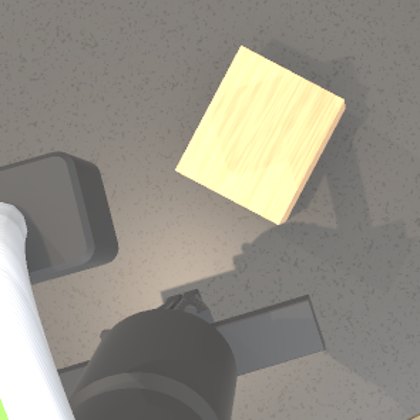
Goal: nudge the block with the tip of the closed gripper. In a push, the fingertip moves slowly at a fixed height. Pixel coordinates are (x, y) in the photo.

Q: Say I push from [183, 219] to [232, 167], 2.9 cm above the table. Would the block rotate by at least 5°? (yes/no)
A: no
